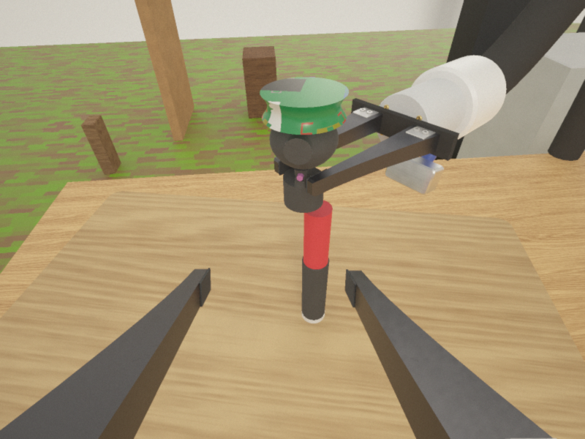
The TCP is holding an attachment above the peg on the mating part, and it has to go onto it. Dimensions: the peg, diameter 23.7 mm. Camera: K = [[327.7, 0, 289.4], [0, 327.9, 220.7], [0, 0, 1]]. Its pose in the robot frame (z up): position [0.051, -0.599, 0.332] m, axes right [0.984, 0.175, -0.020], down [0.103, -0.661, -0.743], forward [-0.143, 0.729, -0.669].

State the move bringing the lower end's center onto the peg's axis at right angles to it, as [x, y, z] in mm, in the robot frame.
[11.0, 9.9, 0.0]
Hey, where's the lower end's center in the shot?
[303, 200]
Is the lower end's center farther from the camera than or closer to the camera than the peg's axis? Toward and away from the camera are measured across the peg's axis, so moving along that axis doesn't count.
closer
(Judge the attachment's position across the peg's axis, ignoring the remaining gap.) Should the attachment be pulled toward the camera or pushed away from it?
pushed
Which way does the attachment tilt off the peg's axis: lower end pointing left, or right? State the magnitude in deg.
0 degrees
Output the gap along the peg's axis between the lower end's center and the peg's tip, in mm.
14 mm
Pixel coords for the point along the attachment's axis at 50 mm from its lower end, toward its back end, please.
[303, 142]
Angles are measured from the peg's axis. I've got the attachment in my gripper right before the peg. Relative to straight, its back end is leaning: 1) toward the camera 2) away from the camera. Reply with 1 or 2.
2
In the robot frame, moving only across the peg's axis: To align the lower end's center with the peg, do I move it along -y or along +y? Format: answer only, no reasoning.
+y
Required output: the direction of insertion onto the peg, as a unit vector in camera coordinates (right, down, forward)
[0.02, 0.74, 0.67]
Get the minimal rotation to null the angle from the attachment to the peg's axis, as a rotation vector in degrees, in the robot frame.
[2, 0, 0]
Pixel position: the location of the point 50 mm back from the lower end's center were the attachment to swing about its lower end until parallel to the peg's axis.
[304, 143]
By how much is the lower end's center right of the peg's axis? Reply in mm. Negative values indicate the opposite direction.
-12
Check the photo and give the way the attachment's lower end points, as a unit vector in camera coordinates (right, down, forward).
[0.02, 0.76, 0.64]
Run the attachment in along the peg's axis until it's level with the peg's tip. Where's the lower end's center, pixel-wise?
[303, 214]
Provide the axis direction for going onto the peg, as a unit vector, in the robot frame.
[0.00, 0.00, -1.00]
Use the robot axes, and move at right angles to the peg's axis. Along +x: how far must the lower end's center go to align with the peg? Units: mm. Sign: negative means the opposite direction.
11
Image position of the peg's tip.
[318, 208]
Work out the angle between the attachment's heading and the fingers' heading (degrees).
90 degrees
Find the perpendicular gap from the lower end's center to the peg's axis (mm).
15 mm
